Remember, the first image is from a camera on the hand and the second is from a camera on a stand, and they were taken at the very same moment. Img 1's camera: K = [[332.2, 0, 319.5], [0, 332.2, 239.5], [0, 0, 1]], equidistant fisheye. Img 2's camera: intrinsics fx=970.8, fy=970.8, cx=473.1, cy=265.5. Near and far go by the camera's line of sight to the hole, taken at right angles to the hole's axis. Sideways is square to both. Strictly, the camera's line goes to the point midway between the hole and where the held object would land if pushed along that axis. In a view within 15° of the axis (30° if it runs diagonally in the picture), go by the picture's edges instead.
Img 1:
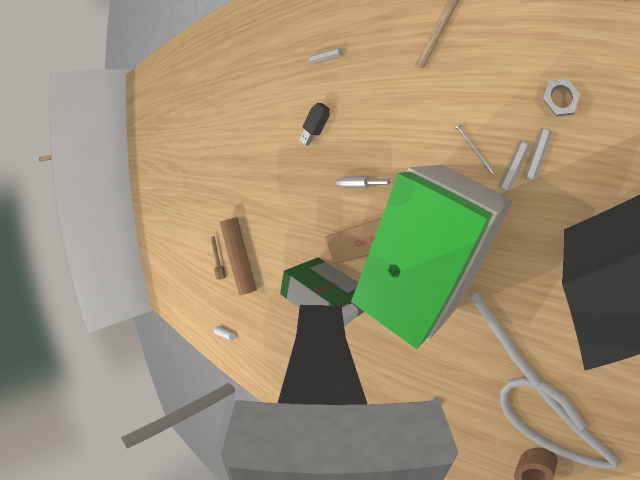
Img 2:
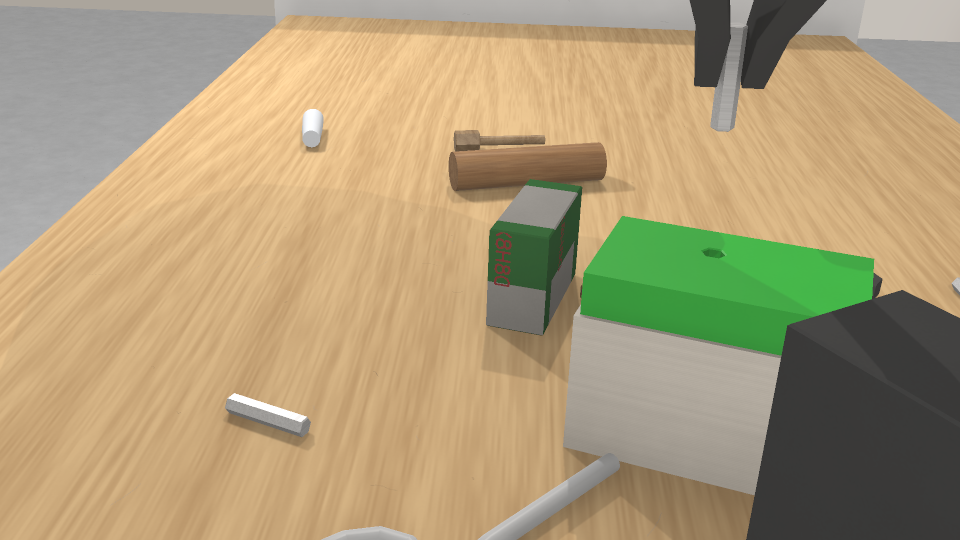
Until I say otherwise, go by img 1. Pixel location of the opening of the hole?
(394, 270)
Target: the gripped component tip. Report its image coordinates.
(352, 310)
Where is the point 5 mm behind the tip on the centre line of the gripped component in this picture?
(345, 315)
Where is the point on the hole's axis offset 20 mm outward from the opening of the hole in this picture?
(373, 283)
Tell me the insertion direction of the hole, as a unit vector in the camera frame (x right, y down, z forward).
[0.66, -0.22, 0.72]
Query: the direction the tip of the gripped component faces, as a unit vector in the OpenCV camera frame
[0.62, -0.25, 0.74]
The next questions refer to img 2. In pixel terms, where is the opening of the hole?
(714, 252)
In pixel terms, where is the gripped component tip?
(722, 128)
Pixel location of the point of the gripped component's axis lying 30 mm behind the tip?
(735, 27)
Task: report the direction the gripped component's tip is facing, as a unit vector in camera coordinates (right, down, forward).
[0.00, 0.88, 0.48]
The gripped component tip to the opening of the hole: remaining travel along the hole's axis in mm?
42.1 mm
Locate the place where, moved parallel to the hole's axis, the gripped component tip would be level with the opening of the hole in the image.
(703, 256)
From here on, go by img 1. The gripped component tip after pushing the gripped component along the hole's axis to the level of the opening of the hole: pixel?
(399, 279)
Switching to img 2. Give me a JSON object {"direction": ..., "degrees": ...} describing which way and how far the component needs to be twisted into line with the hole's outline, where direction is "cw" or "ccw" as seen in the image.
{"direction": "cw", "degrees": 15.3}
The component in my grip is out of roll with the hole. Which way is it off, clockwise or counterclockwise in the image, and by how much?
Counterclockwise, by 15.3°.
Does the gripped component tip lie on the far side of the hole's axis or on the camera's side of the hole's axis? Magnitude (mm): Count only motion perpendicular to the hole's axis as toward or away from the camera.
Camera's side, 4.2 mm
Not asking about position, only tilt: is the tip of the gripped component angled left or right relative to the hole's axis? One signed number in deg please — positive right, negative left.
0.6
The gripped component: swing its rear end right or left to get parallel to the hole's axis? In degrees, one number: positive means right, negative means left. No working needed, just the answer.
0.6
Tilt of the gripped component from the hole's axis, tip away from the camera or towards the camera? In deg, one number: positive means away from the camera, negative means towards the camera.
2.8
